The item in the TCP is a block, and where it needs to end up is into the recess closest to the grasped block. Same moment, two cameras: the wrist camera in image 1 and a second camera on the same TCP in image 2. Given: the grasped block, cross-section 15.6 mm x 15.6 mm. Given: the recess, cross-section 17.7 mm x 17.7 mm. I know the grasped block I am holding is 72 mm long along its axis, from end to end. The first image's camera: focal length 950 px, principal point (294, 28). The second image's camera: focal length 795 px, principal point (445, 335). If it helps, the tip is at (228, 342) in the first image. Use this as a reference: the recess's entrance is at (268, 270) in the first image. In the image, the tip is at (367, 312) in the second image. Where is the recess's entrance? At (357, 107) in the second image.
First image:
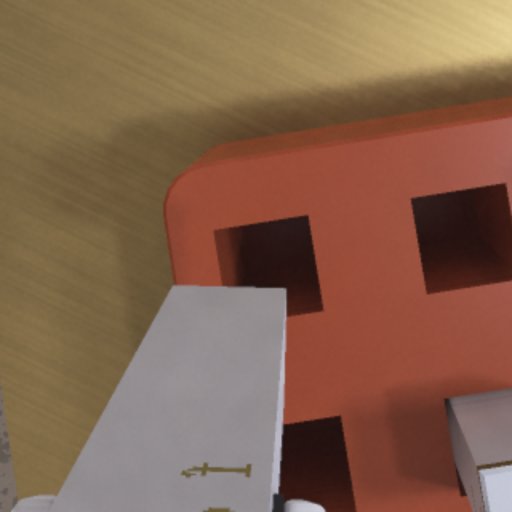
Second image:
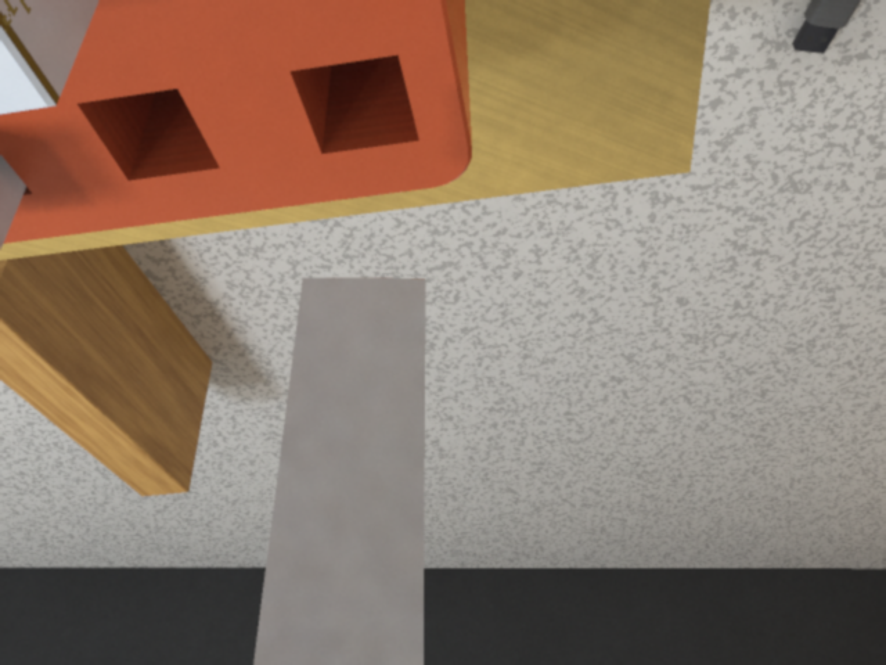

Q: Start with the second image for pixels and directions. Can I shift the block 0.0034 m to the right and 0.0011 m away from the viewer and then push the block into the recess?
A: No. That move goes the wrong way. Twist the block 11° anticlockwise, as seen from its tail end. Shift the block 0.0034 m to the left and 0.0011 m away from the viewer. Then guide it straight in.
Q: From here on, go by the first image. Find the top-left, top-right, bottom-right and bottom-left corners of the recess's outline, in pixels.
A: (213, 230), (308, 214), (323, 311), (228, 326)
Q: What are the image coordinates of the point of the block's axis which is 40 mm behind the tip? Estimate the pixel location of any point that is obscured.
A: (194, 474)
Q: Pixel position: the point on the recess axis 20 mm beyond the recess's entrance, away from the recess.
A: (262, 296)
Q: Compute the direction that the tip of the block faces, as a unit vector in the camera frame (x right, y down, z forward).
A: [0.01, 0.02, 1.00]
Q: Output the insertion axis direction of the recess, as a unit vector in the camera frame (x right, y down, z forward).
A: [0.02, 0.04, 1.00]
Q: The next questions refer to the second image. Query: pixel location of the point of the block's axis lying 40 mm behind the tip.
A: (349, 610)
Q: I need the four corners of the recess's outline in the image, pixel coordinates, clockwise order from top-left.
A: (289, 71), (398, 54), (419, 140), (321, 154)
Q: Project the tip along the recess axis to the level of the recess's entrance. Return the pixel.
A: (378, 104)
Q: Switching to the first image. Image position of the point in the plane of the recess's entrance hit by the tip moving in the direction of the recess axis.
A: (249, 274)
